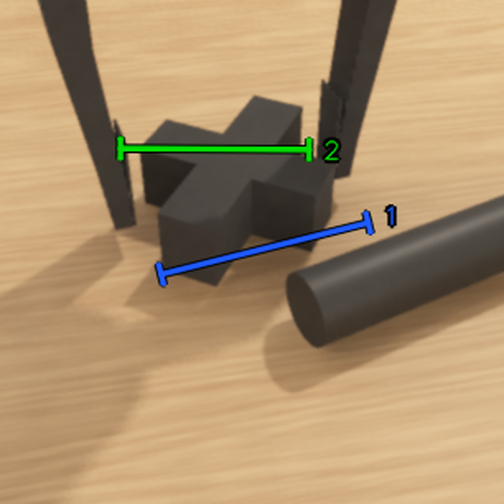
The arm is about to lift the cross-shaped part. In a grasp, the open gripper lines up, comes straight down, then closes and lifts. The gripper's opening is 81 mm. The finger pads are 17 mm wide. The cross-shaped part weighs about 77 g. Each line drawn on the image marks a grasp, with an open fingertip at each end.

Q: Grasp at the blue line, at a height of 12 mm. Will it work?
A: No
